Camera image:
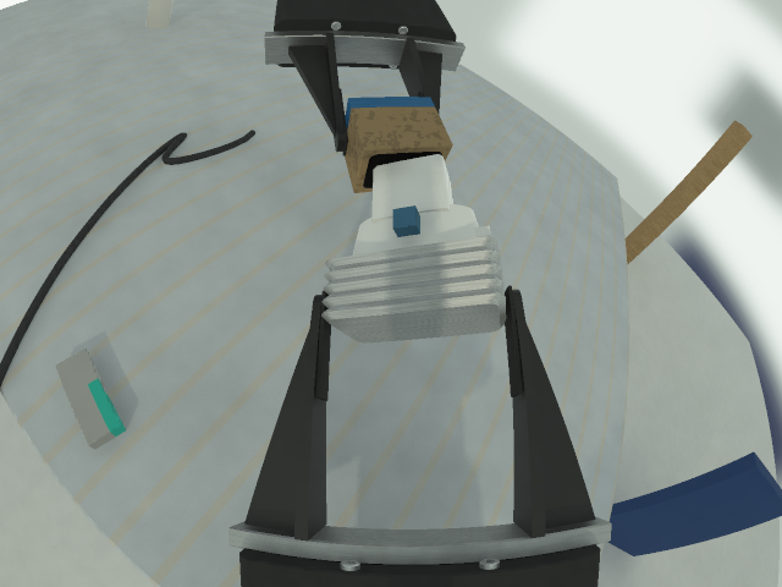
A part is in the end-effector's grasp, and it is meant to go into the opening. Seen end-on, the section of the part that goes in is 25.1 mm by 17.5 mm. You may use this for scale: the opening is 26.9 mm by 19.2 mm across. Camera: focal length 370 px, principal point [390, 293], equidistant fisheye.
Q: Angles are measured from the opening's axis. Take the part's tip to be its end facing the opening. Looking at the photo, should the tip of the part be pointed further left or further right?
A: It should be pointed further left.
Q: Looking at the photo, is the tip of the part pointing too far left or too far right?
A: It's pointing too far right.
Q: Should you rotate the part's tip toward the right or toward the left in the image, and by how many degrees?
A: Toward the left, 13.0°
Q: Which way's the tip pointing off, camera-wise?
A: Away from the camera.
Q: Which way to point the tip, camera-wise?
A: Toward the camera.
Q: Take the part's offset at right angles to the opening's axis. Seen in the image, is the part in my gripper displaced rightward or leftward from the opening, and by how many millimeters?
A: Rightward, 3.3 mm
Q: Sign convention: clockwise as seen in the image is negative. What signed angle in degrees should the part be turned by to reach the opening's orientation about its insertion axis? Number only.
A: -28.6
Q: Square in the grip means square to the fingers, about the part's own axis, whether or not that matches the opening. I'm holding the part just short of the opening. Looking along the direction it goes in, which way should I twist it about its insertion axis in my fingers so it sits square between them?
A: Clockwise
